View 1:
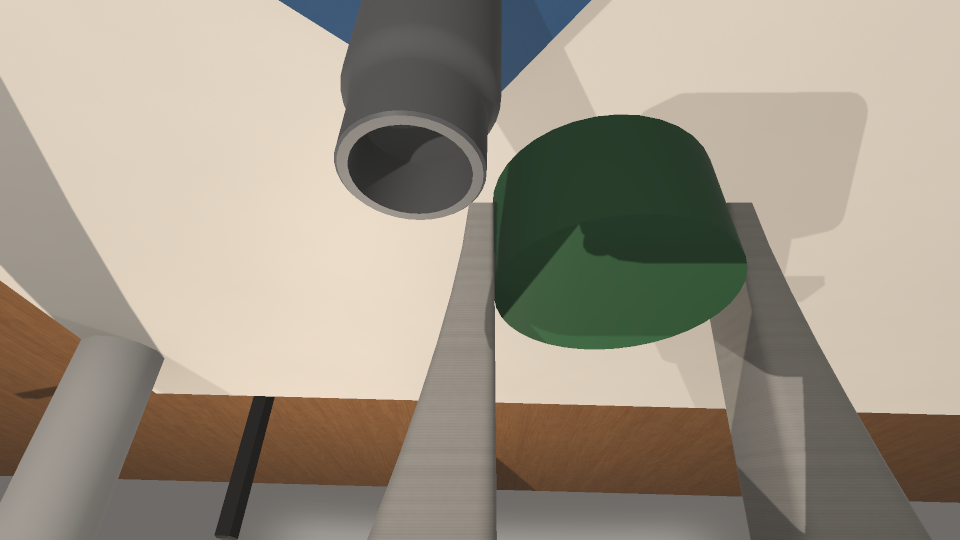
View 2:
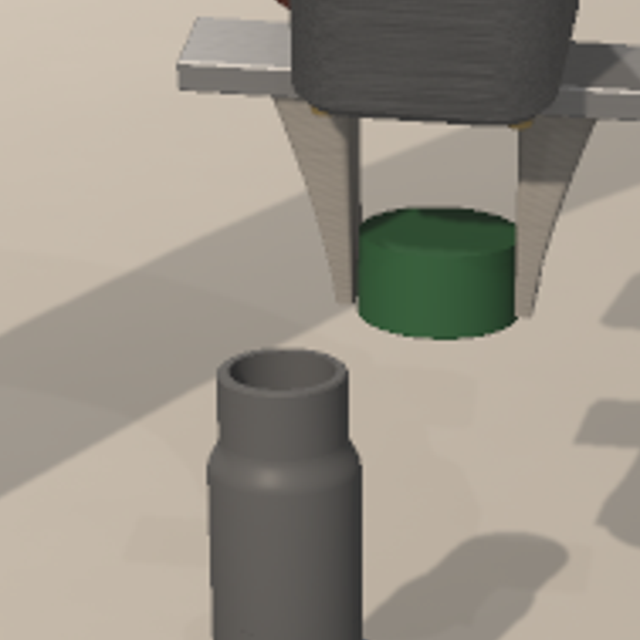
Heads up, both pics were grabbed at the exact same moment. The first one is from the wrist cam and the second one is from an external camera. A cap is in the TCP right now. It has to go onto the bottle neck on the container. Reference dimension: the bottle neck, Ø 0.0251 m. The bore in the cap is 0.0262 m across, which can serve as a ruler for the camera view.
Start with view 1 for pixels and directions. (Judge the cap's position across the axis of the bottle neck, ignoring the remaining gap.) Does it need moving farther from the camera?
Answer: Yes.
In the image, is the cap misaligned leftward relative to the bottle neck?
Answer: No
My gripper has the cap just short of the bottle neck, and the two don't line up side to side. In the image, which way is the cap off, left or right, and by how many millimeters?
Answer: Right, 29 mm
